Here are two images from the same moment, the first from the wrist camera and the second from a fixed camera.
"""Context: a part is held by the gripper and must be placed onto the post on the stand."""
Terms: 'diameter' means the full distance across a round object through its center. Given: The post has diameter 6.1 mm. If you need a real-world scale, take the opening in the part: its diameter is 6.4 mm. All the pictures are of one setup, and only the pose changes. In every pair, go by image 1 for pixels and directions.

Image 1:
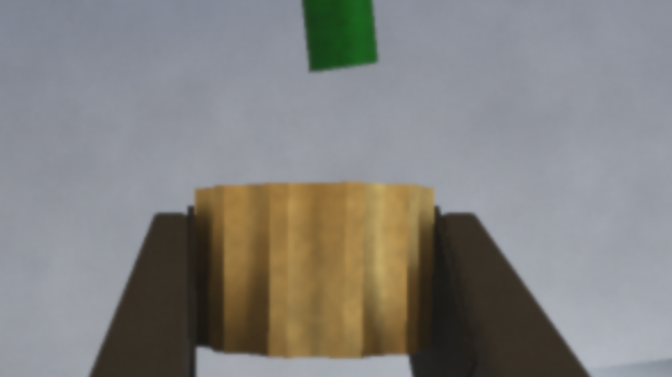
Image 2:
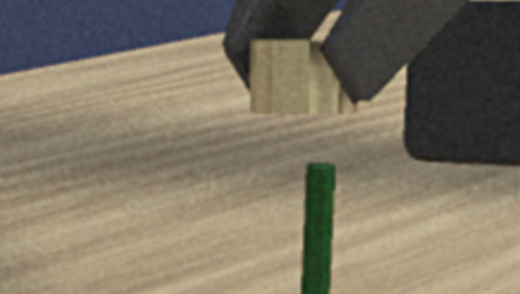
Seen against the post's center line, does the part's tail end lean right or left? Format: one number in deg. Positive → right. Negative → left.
-7
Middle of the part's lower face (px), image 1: (312, 189)
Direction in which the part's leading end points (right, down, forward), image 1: [0.00, -1.00, -0.09]

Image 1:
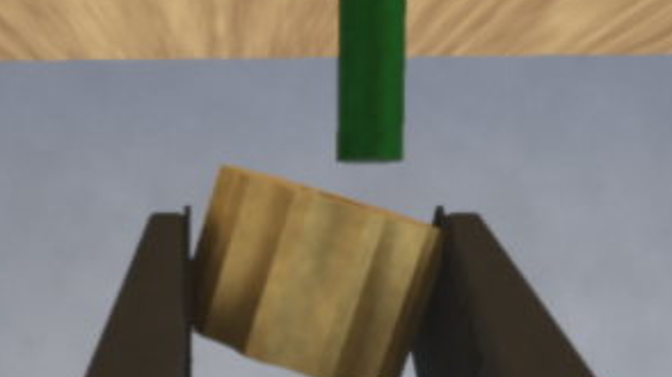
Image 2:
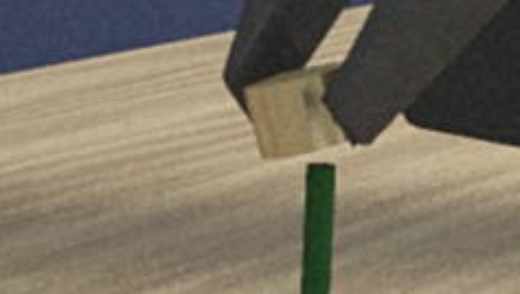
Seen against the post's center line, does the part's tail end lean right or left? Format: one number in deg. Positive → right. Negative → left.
-17
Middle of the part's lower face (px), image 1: (334, 197)
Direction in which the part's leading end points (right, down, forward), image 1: [0.28, -0.94, -0.21]

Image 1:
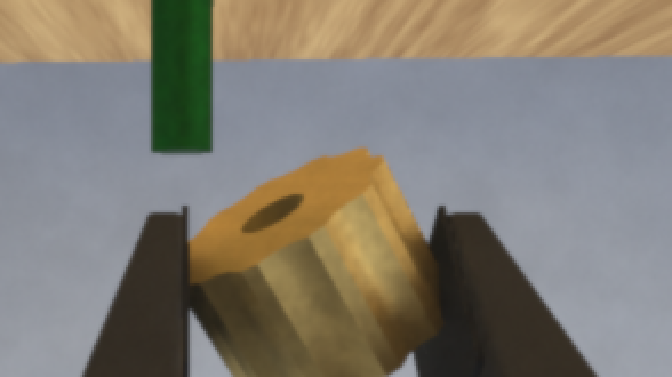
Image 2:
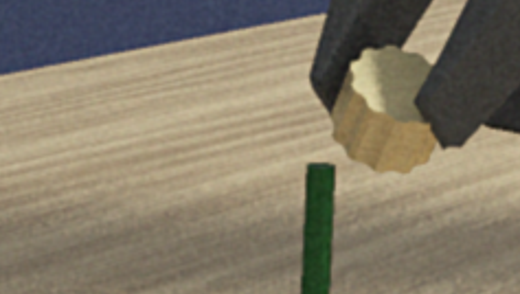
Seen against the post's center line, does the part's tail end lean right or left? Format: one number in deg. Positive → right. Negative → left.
+30
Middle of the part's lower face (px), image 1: (272, 213)
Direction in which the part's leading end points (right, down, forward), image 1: [-0.51, -0.80, -0.33]
